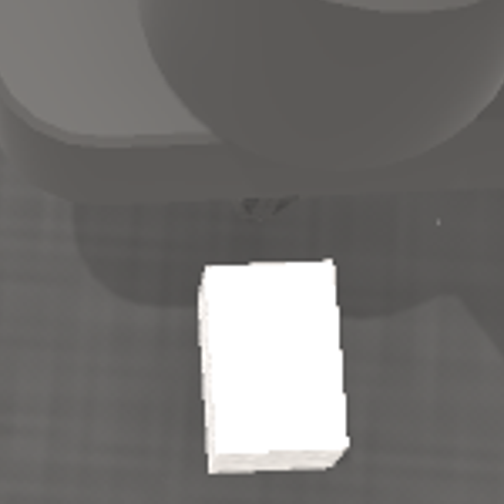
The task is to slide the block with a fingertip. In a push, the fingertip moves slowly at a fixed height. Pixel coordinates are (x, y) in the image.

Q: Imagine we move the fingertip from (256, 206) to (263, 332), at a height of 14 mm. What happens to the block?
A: It slides along with almost no turn.
